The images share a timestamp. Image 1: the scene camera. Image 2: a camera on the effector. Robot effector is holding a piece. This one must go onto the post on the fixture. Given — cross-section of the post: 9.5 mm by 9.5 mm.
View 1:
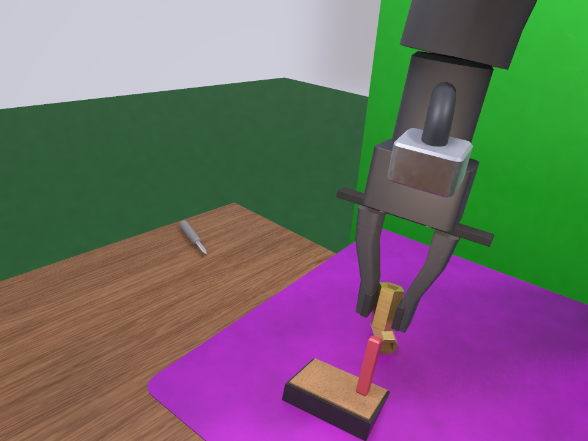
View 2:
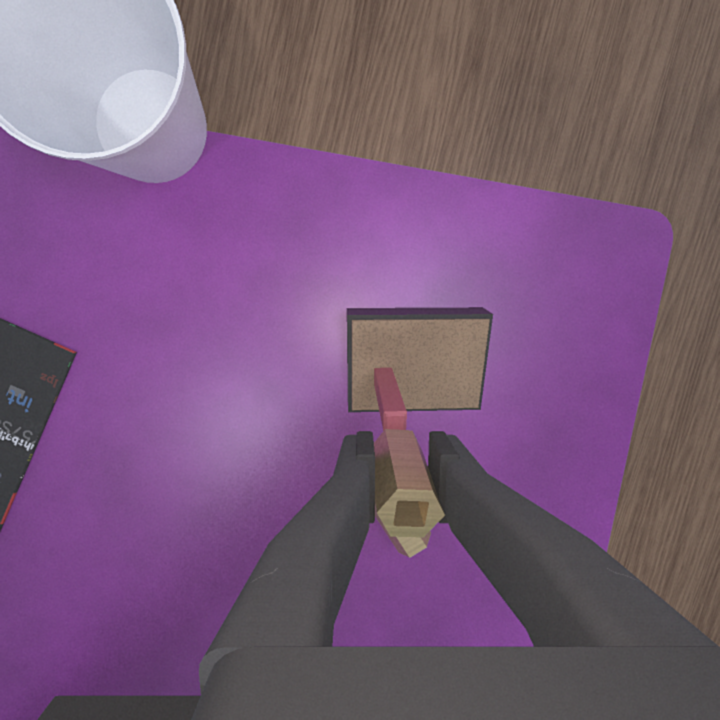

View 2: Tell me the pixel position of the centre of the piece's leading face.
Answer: (395, 449)
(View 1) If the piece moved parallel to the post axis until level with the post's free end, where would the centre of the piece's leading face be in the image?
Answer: (379, 336)
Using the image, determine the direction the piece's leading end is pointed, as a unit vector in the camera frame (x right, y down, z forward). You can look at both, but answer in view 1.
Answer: [-0.19, 0.96, 0.22]
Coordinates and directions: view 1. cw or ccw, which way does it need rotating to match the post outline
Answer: ccw
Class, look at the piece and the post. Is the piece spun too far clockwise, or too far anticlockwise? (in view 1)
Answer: clockwise
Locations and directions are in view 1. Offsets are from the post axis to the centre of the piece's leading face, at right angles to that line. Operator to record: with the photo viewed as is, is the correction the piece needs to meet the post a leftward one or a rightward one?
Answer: Leftward
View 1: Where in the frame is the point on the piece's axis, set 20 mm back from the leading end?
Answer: (387, 303)
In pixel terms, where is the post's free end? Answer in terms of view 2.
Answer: (395, 423)
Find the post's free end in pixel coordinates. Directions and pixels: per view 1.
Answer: (375, 338)
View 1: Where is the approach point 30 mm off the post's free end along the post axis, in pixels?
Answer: (384, 304)
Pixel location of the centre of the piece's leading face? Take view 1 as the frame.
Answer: (381, 325)
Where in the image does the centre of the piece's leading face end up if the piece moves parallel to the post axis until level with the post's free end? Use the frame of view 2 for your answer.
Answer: (392, 436)
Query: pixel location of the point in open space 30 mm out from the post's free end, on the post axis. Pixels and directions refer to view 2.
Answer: (407, 469)
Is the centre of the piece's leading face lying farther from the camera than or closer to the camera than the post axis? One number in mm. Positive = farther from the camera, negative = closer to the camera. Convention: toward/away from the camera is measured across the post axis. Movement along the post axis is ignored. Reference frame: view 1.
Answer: 5.9
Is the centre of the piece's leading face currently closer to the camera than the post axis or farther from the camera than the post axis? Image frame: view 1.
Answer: Farther
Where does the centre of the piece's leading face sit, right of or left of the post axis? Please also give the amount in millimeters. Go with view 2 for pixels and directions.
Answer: 2.4 mm left
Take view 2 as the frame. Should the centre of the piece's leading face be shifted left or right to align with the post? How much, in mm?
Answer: 2.4 mm right
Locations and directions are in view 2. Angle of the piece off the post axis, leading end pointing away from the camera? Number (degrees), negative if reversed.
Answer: 0.0
